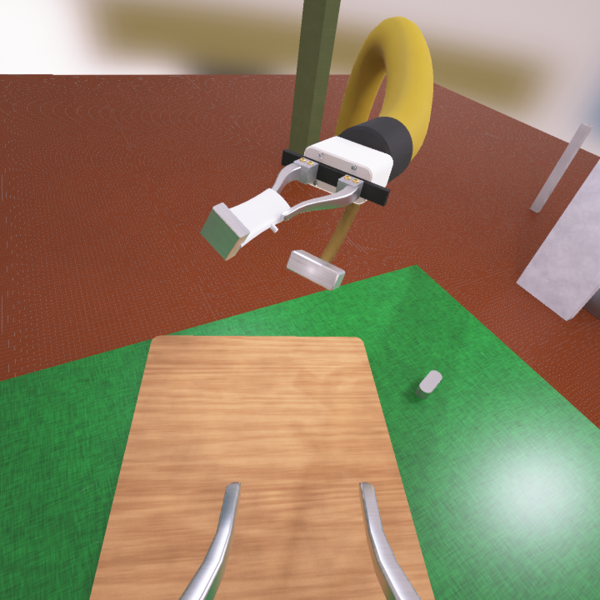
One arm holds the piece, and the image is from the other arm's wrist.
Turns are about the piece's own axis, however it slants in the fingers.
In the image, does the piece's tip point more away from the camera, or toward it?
Toward
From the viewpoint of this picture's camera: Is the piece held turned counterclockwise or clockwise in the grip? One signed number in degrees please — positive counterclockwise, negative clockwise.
-26
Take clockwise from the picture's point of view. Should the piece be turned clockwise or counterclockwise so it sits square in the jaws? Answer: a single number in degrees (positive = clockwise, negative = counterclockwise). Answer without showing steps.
-26
